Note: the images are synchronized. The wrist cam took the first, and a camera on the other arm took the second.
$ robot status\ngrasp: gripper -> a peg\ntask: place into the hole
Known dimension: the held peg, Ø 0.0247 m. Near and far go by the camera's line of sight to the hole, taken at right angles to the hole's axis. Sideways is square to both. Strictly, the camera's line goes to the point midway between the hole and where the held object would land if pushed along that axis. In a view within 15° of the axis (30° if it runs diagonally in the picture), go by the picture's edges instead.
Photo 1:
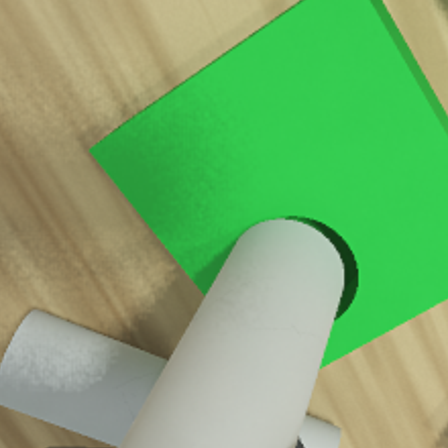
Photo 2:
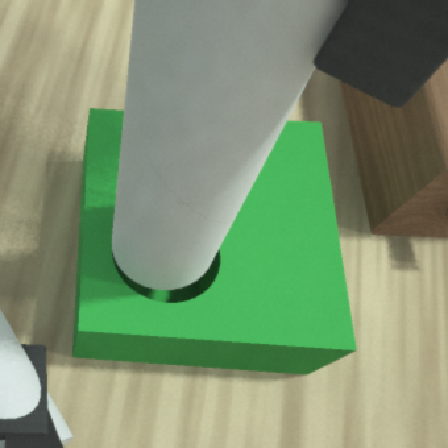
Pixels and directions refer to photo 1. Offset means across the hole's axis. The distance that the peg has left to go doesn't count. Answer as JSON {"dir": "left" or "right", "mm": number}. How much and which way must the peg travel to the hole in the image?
{"dir": "right", "mm": 2.2}
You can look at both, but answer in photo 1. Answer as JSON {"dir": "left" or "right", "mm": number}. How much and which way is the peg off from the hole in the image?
{"dir": "left", "mm": 2.2}
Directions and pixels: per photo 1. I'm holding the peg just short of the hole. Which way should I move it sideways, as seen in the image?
Right.
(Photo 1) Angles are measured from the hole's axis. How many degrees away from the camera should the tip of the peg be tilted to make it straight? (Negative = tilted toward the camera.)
5°
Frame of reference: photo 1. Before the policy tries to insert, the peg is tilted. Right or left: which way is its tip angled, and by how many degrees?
Right, 2 degrees
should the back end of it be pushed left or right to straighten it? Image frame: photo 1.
right
